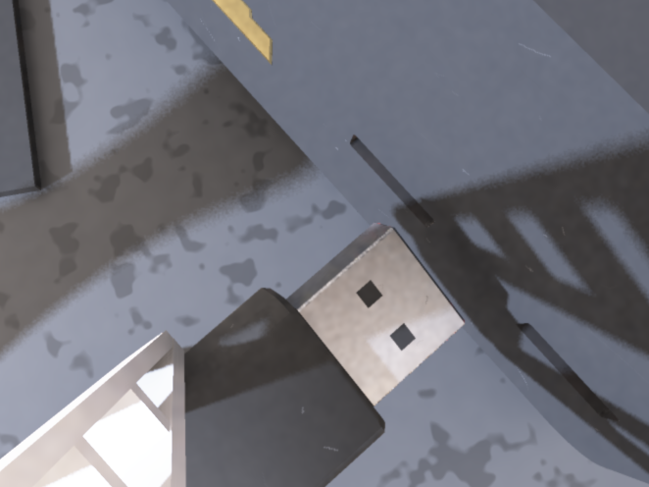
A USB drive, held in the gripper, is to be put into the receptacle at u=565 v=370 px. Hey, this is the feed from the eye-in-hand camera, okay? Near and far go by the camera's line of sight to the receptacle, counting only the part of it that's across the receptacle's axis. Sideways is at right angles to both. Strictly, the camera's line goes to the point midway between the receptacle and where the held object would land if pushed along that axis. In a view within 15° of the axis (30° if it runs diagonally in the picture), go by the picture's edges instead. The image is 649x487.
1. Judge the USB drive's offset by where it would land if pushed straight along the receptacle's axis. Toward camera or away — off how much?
10.4 mm toward the camera.

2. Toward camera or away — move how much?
10.4 mm away from the camera.

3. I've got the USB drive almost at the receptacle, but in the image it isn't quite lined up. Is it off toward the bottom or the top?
top

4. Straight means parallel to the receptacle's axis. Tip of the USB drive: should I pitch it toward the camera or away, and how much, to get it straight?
Toward, 2.6°

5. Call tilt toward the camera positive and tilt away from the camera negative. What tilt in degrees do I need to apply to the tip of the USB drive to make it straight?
+2.6°

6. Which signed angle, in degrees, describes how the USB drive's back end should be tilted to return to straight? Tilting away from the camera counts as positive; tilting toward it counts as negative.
+2.6°
